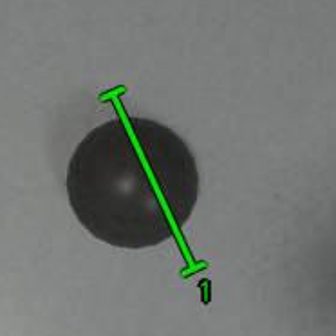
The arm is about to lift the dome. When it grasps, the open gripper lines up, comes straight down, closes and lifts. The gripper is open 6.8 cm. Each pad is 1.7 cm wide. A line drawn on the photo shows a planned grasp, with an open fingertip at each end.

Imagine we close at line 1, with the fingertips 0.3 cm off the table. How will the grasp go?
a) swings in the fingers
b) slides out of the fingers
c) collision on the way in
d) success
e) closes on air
d
